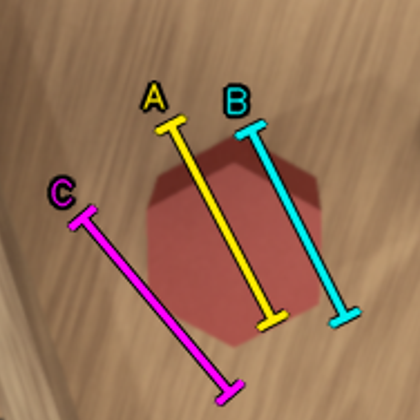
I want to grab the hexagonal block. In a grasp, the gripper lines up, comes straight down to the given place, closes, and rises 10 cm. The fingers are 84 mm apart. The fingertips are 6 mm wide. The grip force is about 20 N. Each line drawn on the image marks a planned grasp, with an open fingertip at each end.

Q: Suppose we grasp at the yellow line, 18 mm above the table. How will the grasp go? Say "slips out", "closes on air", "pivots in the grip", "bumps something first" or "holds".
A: holds
